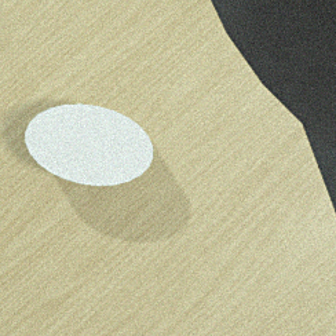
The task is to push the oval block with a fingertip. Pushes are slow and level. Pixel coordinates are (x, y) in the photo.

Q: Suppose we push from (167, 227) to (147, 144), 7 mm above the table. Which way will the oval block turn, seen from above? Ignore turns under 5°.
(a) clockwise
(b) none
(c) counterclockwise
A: c
